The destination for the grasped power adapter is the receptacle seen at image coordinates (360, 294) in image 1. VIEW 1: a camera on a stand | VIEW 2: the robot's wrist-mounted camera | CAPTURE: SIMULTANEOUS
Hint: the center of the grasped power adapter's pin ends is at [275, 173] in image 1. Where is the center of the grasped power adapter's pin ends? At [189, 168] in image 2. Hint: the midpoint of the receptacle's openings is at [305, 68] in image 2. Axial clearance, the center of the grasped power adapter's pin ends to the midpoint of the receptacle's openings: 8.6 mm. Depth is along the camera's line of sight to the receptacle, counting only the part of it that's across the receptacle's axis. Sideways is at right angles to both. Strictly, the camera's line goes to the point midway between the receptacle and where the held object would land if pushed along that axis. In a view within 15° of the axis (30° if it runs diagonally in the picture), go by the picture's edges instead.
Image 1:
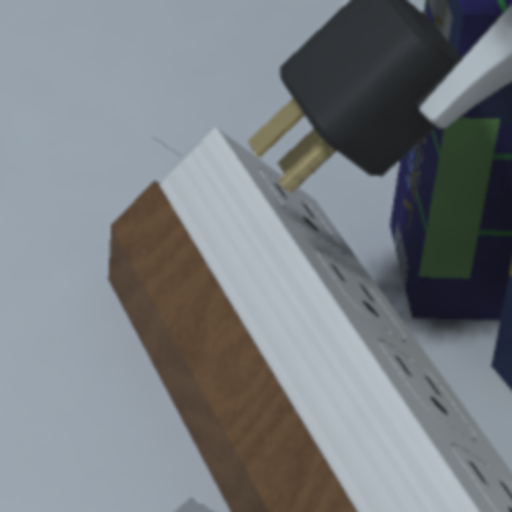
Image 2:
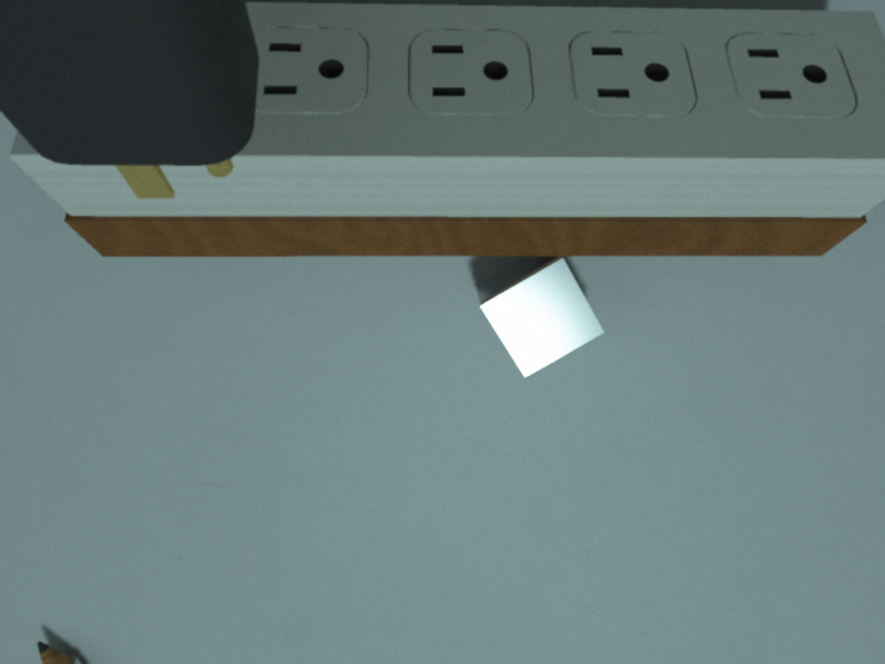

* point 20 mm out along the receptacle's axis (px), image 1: [416, 241]
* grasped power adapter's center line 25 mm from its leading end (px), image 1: [346, 106]
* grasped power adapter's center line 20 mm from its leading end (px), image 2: [148, 89]
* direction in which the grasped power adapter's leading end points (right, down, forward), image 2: [-0.08, 0.36, 0.93]
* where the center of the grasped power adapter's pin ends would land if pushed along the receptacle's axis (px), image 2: [205, 194]
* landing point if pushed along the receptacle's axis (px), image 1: [251, 196]
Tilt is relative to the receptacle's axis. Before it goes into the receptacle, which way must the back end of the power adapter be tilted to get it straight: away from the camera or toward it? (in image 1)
The back end must be tilted 2° away from the camera.
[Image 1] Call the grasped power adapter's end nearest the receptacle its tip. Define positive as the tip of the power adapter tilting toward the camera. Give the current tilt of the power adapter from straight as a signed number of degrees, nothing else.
-2
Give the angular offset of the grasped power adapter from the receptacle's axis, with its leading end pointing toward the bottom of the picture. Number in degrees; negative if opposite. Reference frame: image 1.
-2
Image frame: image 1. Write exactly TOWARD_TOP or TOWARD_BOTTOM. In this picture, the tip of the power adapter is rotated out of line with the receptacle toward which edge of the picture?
TOWARD_TOP
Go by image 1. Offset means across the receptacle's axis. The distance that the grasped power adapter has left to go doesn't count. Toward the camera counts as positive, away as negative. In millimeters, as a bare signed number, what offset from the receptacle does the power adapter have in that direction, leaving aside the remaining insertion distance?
11
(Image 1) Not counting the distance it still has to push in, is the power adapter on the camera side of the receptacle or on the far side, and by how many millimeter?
On the camera side, 11 mm.
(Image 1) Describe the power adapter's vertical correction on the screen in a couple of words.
Move it down
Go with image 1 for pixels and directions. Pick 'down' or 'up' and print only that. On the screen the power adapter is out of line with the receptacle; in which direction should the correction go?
down
